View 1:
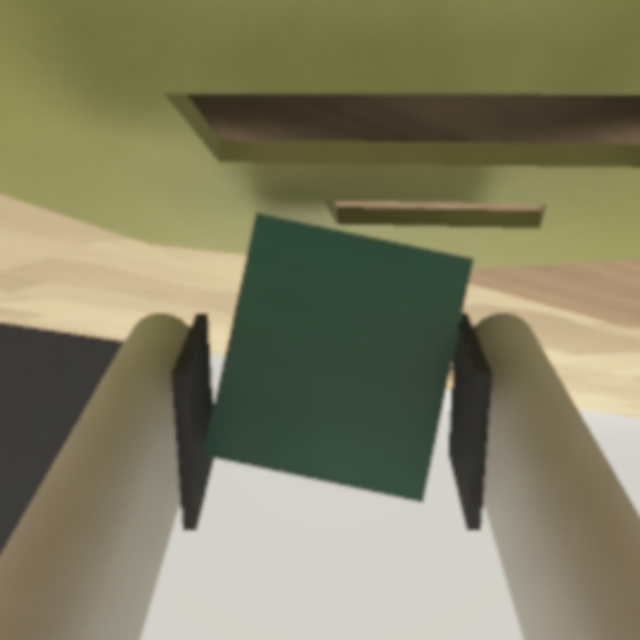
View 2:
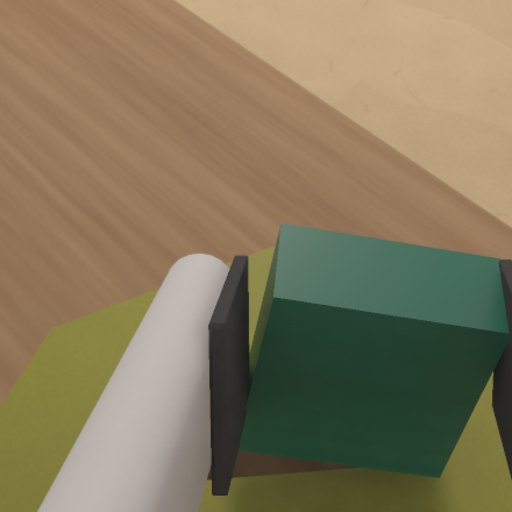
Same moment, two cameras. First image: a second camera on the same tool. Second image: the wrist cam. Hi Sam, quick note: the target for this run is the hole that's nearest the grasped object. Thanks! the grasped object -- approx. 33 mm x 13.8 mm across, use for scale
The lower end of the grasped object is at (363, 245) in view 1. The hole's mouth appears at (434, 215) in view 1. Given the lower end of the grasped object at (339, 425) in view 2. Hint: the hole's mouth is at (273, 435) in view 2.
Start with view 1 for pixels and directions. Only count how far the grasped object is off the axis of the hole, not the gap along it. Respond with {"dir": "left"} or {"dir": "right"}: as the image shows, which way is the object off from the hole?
{"dir": "left"}

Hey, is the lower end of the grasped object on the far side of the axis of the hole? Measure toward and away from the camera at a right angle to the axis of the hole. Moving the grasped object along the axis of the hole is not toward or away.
no

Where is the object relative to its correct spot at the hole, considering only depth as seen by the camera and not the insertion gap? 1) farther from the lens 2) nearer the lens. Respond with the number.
2

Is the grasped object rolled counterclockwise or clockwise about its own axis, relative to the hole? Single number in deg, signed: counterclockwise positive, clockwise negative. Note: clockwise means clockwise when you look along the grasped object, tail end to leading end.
-8

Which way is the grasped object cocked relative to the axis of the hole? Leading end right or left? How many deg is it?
right, 9°

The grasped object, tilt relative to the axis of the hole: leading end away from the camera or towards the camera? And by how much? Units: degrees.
0°

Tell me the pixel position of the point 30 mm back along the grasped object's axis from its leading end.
(322, 434)

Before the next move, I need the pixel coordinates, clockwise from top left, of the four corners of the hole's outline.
(323, 200), (546, 204), (540, 228), (336, 224)

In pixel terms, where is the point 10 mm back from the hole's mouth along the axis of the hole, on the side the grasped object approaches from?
(431, 278)

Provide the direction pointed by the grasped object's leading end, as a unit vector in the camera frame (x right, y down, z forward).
[0.21, -0.98, 0.05]

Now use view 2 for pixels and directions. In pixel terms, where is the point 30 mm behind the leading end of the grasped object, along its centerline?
(381, 308)

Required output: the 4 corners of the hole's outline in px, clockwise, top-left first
(173, 405), (364, 392), (376, 466), (171, 483)

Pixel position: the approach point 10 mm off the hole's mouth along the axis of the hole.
(273, 400)

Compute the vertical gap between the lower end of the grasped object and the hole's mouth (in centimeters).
0.6 cm

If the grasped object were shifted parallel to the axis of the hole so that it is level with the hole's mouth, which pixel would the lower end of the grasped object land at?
(337, 444)

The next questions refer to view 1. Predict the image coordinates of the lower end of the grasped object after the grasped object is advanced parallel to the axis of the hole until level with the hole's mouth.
(365, 209)

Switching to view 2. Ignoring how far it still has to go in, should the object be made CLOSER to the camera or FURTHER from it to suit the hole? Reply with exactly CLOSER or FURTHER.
FURTHER

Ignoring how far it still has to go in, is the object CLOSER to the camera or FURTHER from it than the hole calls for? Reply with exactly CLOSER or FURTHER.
CLOSER

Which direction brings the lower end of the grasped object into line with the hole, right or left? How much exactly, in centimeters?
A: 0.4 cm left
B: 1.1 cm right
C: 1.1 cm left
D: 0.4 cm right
C

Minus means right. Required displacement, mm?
11 mm
